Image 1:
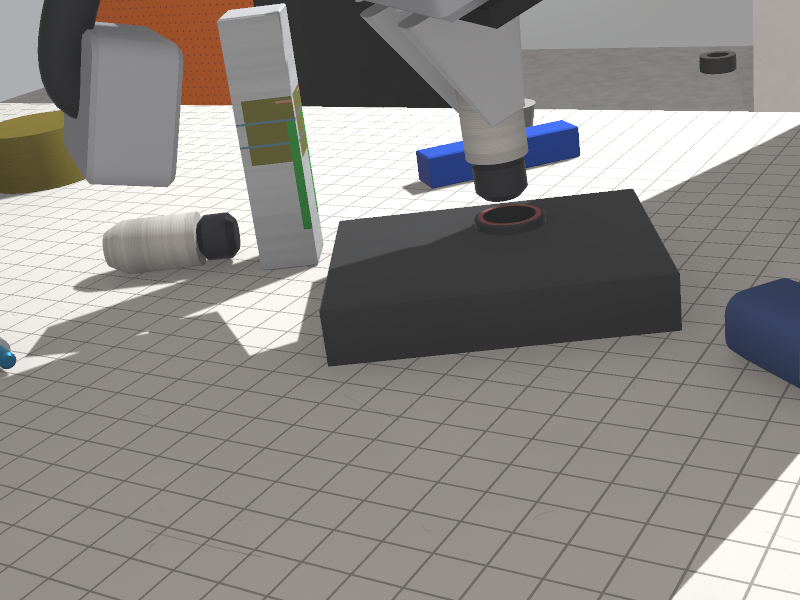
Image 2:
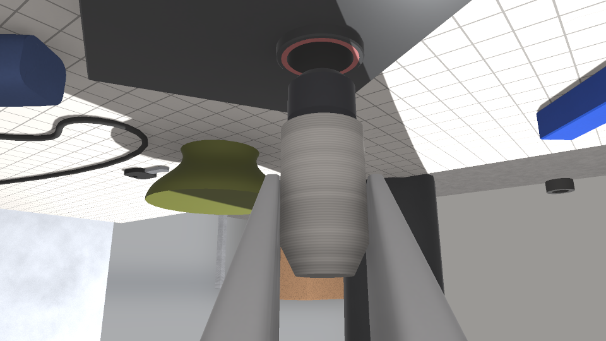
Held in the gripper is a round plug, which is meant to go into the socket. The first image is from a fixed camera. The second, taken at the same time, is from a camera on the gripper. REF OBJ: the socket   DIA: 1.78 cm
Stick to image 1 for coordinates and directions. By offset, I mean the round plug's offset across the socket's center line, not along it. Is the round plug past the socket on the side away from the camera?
No

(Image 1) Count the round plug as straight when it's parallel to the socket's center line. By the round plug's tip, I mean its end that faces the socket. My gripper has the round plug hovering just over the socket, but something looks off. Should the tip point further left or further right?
Further left.

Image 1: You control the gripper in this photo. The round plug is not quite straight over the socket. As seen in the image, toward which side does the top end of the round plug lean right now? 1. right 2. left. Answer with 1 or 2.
2
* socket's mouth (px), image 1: (509, 214)
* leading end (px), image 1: (502, 195)
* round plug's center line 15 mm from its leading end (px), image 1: (496, 151)
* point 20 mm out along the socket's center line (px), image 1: (504, 156)
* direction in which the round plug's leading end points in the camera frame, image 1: [0.17, 0.91, 0.39]
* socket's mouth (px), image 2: (320, 59)
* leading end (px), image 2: (321, 80)
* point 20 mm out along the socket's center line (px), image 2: (320, 130)
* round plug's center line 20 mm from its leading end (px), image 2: (322, 153)
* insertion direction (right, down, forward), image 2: [0.00, -0.97, 0.26]
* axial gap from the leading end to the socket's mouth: 7 mm
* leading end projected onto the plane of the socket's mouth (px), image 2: (320, 56)
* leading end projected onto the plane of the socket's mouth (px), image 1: (504, 215)
